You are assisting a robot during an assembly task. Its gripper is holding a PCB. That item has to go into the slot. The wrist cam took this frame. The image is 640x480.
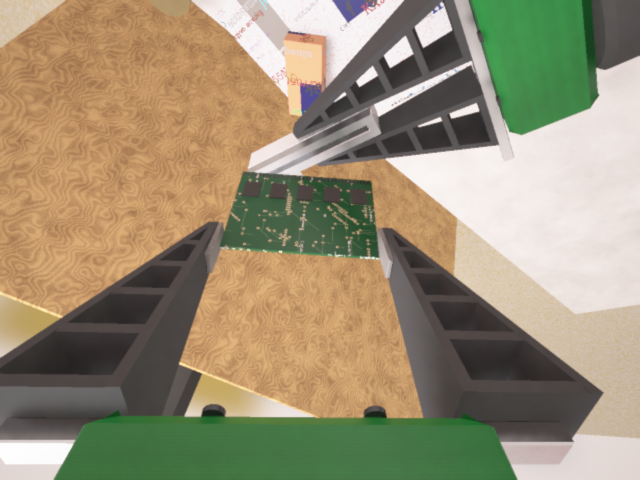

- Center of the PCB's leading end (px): [307, 177]
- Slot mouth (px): [309, 156]
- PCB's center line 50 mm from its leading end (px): [300, 241]
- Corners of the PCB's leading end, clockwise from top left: [245, 171], [368, 180], [368, 182], [246, 173]
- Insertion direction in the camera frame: [0.01, -0.75, 0.66]
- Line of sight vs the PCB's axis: 36.2°
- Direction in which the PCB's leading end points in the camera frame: [0.04, -0.72, 0.70]
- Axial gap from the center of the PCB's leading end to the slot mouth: 14.7 mm
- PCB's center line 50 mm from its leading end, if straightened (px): [303, 245]
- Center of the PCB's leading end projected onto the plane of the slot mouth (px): [308, 160]
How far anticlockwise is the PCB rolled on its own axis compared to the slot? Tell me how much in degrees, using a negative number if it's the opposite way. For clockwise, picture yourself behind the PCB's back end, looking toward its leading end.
-33.4
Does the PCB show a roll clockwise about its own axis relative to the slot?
Yes
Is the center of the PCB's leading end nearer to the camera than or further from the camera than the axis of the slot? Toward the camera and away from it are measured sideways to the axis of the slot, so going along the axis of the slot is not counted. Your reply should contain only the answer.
Further
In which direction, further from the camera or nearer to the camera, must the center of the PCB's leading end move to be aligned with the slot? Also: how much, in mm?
Nearer, 3.5 mm
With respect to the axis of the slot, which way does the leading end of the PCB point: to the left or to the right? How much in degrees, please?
Right, 1.7°
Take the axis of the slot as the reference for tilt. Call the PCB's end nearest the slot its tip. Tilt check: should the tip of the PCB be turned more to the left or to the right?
left
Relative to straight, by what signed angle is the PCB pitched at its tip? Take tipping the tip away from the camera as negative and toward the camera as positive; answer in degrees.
-3.0°
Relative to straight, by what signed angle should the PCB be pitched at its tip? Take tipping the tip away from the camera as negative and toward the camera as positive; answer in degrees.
+3.0°
